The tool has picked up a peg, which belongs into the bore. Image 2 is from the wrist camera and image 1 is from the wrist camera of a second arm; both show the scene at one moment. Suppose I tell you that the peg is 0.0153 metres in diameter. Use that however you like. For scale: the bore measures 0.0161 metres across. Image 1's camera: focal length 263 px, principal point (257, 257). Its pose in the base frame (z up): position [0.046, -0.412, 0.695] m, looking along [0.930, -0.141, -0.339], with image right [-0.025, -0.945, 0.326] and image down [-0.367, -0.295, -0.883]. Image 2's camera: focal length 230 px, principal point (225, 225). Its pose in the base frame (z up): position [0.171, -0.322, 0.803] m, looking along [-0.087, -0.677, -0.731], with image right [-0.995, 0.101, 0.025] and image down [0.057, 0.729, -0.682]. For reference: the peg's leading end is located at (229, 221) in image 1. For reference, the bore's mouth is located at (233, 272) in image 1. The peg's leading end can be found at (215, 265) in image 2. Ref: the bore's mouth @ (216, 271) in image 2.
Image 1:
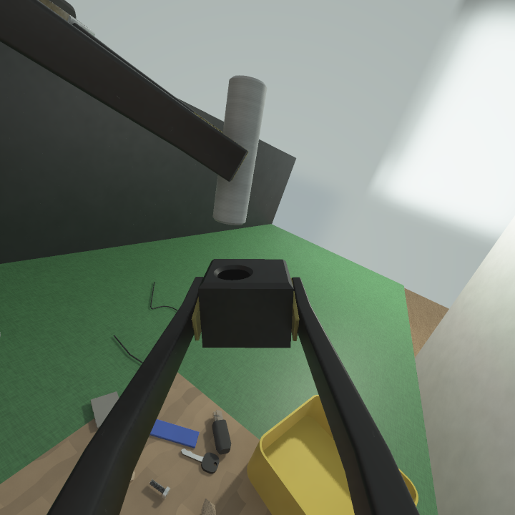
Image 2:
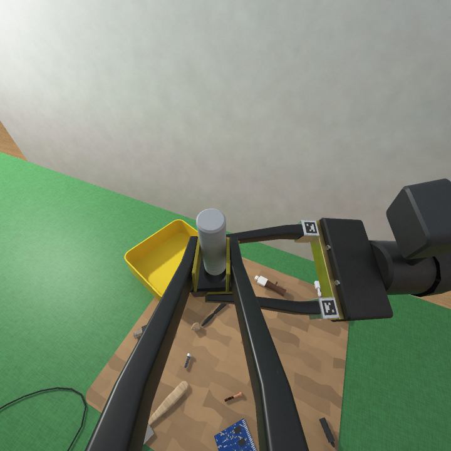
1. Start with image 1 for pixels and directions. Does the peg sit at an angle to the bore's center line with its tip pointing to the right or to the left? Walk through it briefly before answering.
Tip at (229, 221)
50 mm back along its center line: (246, 100)
If it were straight, that would be at (225, 98)
The difference has a component of 20.9 px to the right
At about 2.49 px/mm, that's 20.9 / 2.49 = 8.4 mm
Its back end leans asin(8.4 / 50) = 10° that way, so its tip points to the left
=> left
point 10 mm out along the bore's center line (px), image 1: (233, 252)
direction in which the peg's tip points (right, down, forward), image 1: [-0.17, 0.93, 0.32]
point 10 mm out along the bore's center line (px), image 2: (215, 268)
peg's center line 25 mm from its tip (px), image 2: (213, 248)
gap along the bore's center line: 25.3 mm
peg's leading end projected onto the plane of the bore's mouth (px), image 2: (215, 273)
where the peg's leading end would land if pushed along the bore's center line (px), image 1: (230, 271)
